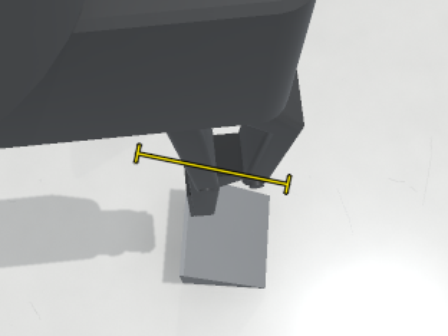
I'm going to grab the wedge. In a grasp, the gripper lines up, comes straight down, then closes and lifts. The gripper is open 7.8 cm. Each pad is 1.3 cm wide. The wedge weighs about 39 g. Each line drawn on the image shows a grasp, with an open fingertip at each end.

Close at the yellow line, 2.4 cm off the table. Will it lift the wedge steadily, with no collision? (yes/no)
no
